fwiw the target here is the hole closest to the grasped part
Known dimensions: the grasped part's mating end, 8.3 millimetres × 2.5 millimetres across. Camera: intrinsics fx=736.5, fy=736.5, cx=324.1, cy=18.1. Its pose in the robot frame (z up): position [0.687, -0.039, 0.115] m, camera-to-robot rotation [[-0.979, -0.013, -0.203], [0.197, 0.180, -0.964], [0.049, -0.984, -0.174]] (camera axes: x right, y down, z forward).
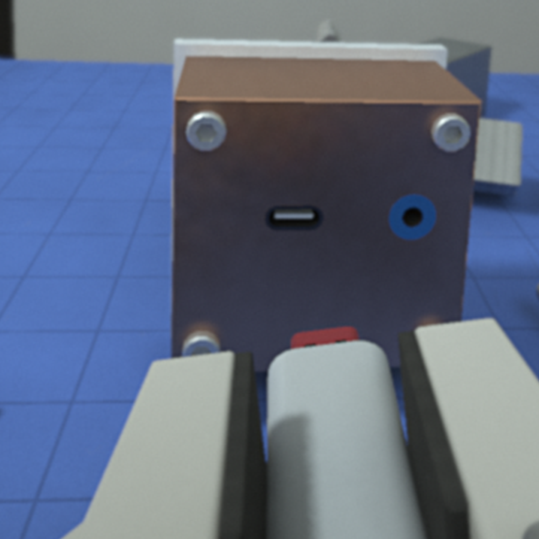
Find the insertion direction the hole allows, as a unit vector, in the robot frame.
[-0.08, -1.00, 0.00]

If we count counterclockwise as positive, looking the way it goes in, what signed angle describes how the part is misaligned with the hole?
8°

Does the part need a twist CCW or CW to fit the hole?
It needs an 8° twist CW.

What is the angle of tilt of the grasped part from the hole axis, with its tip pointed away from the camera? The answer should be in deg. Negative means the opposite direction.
1

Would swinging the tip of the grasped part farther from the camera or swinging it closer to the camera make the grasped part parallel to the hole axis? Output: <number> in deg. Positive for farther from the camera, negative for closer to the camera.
-1

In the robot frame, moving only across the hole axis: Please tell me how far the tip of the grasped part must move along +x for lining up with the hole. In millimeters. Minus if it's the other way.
0.4

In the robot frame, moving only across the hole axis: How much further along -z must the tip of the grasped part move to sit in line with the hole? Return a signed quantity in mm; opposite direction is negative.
3.3

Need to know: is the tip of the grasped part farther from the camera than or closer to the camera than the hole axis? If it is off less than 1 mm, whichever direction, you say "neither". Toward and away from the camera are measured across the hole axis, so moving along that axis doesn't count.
closer

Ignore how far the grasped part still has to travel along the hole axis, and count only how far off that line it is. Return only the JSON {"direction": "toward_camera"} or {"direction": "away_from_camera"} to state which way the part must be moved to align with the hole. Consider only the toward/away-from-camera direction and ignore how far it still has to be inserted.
{"direction": "away_from_camera"}
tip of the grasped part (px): (324, 337)
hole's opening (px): (294, 218)
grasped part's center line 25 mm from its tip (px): (342, 504)
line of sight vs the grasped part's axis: 34°
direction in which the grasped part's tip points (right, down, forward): [-0.06, -0.17, 0.98]
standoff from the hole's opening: 40.2 mm
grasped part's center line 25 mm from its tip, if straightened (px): (358, 505)
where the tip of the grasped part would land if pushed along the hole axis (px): (297, 200)
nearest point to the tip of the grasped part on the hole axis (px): (320, 361)
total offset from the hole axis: 3.3 mm
